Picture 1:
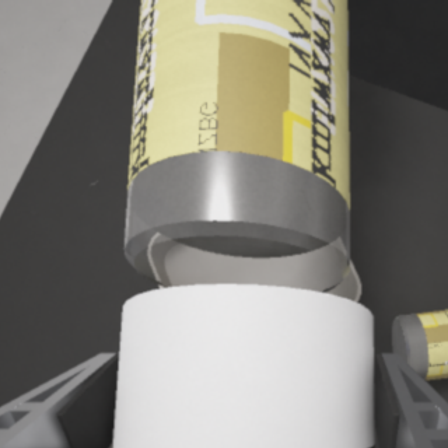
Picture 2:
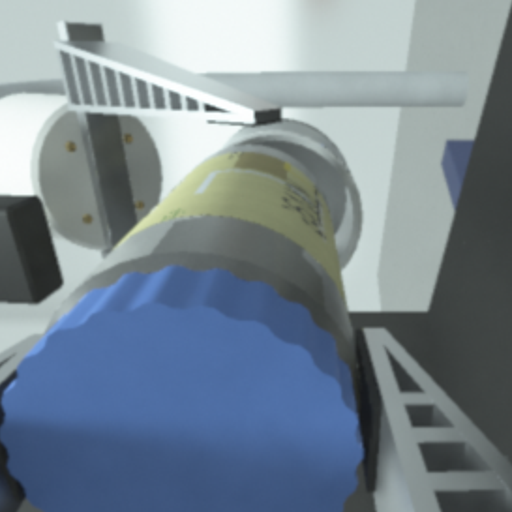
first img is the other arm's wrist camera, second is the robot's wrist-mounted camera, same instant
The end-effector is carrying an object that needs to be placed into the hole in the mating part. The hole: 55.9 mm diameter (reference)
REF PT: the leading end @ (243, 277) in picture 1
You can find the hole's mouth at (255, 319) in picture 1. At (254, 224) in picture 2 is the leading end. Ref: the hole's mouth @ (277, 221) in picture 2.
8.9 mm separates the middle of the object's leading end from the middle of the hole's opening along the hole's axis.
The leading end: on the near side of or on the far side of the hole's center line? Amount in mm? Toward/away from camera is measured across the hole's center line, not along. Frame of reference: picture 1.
7.3 mm to the near side
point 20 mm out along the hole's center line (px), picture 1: (256, 248)
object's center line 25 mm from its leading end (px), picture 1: (246, 184)
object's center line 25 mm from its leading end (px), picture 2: (247, 249)
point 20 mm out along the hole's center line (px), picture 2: (275, 239)
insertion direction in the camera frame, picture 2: [-0.03, -0.48, 0.88]
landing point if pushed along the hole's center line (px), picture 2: (256, 217)
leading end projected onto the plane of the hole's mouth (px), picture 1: (242, 312)
